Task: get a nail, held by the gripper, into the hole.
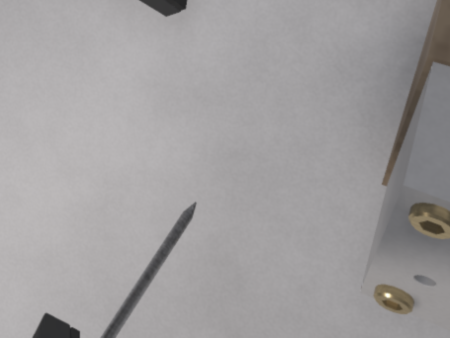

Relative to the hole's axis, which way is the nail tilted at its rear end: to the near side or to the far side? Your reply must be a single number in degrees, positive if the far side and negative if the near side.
-3
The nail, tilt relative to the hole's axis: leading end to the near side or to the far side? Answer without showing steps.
Far side
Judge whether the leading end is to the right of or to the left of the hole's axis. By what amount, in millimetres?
40 mm left
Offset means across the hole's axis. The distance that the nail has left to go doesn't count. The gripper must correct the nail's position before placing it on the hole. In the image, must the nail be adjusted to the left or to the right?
To the right
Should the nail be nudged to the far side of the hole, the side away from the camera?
Yes
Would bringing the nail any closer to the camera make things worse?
Yes
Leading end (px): [195, 202]
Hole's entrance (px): [425, 281]
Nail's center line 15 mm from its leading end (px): [151, 270]
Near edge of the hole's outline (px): [427, 277]
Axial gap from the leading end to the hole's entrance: 7 mm
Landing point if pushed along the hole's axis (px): [209, 170]
